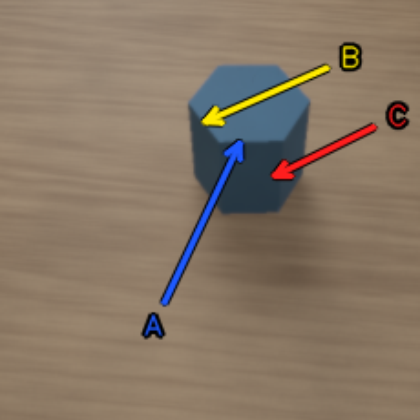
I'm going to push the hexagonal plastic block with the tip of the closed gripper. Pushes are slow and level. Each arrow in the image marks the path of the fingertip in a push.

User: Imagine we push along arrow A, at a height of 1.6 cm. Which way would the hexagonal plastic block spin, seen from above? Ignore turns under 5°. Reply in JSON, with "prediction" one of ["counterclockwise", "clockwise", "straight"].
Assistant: {"prediction": "clockwise"}
